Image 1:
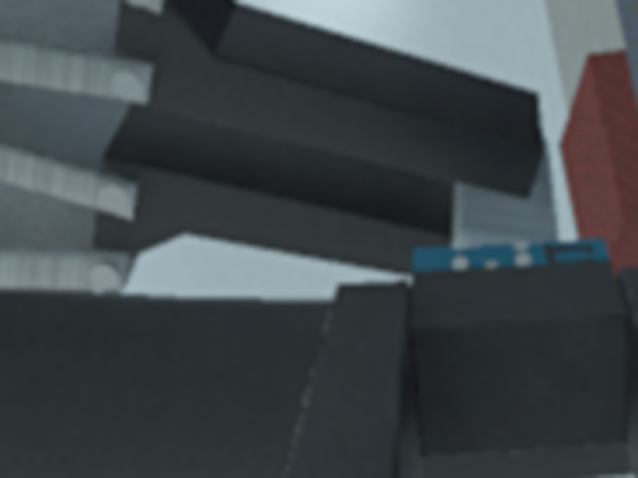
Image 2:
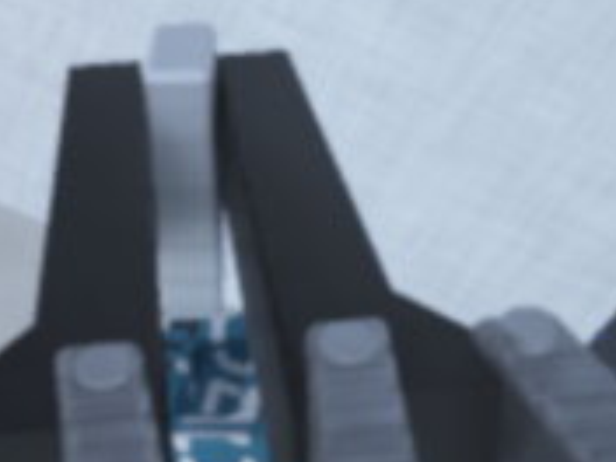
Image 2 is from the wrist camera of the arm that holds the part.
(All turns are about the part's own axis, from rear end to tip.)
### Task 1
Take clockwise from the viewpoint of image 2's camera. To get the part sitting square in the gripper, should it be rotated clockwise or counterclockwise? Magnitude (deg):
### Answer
8° counterclockwise
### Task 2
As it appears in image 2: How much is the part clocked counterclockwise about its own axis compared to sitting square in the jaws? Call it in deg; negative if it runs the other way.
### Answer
-8
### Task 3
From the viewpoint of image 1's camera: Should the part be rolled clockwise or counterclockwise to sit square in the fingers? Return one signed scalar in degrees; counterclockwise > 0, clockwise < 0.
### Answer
-8
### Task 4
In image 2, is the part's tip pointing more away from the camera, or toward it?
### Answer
away
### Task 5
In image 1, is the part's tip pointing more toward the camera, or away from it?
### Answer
toward
